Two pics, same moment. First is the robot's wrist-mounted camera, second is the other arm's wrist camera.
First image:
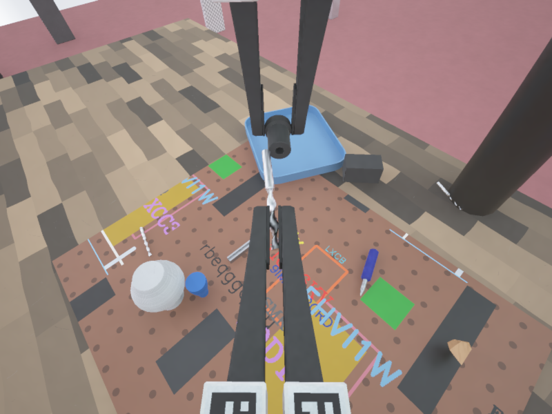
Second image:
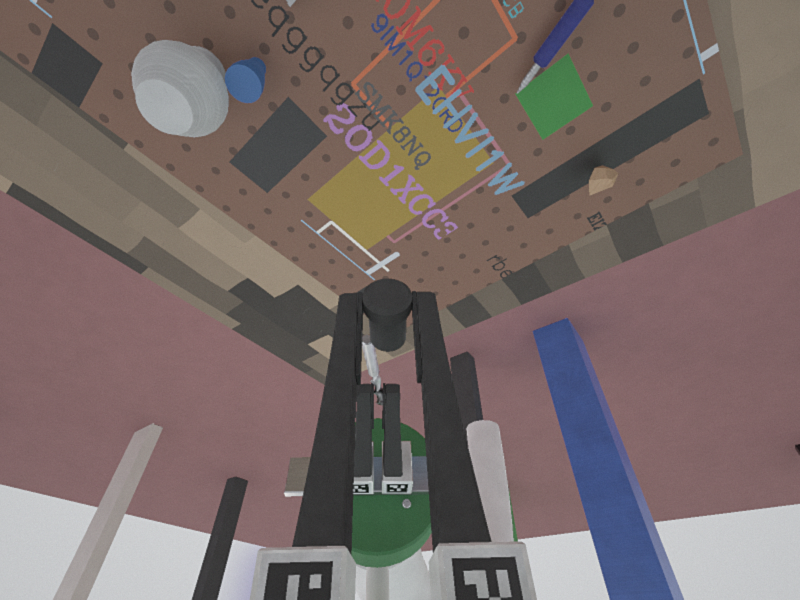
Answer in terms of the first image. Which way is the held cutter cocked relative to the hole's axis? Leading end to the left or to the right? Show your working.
Leading end at (265, 151)
50 mm back along its center line: (274, 230)
If it were straight, that would be at (268, 226)
The difference has a component of 6.1 px to the right
At about 2.16 px/mm, that's 6.1 / 2.16 = 2.8 mm
Its tail end leans asin(2.8 / 50) = 3° that way, so its leading end points to the left
=> Left

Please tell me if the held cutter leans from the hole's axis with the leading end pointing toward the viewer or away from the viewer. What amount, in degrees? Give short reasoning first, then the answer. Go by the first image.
If it were straight, the held cutter would be seen about 42° from end-on
It's seen about 47° from end-on
Its tail end leans 47 - 42 = 5° away from the viewer, so its leading end points toward the viewer
=> 5° toward

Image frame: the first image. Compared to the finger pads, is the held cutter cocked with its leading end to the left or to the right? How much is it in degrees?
5° left

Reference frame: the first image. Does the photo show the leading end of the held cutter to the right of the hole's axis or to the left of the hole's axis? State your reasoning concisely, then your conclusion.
Leading end at (265, 151), hole at (279, 151)
Gap along the axis ≈ 0.3 mm
Pushed straight in, it lands at (265, 151)
Its miss has a component of 13.7 px to the left
Scale that way ≈ 1.76 px/mm
Offset = 13.7 / 1.76 = 7.8 mm
=> Left
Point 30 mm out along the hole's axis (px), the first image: (282, 191)
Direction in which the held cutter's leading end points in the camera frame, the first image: [-0.09, -0.85, 0.53]
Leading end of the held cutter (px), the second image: (366, 339)
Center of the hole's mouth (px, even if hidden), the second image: (388, 337)
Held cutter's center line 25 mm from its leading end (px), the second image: (373, 370)
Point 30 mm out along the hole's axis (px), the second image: (388, 379)
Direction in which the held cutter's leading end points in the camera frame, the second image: [-0.06, -0.61, -0.79]
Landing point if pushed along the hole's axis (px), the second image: (366, 338)
